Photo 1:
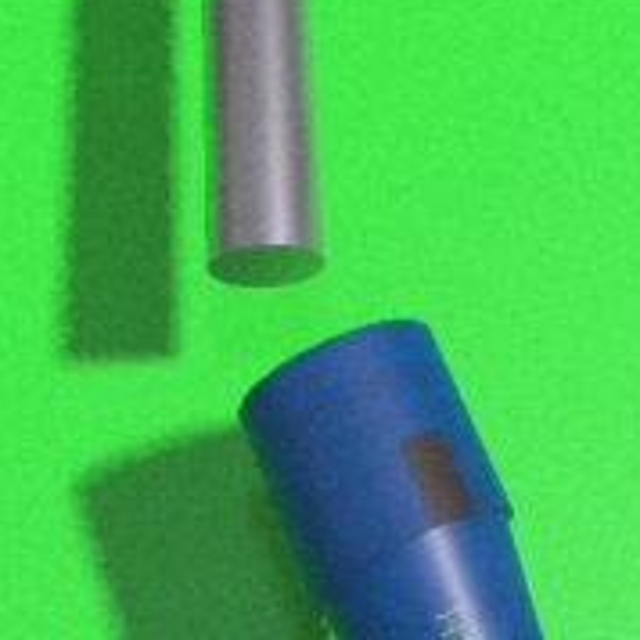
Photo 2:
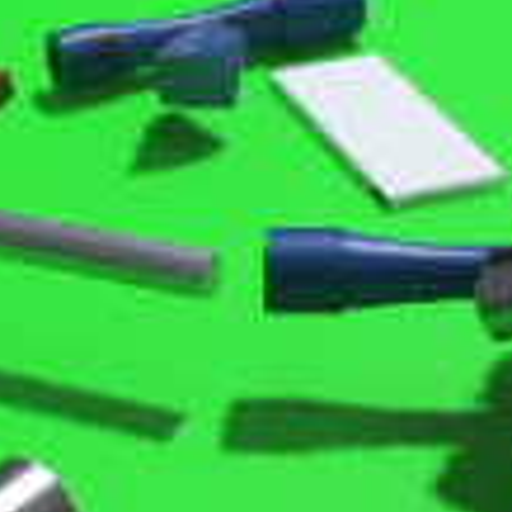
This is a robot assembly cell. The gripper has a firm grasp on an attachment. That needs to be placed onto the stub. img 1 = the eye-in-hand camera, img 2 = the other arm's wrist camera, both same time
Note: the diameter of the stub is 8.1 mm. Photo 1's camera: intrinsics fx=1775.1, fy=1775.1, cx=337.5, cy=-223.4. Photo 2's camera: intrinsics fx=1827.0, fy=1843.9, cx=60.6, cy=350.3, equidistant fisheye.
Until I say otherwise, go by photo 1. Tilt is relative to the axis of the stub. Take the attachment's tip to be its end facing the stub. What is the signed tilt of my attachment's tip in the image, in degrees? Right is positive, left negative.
-19°

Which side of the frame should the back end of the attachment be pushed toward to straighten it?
Left

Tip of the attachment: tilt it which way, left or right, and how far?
19° to the right

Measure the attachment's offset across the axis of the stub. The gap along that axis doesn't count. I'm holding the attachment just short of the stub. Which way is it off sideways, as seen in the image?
Right.

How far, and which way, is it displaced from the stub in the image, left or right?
4.2 mm right

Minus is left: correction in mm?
-4.2 mm
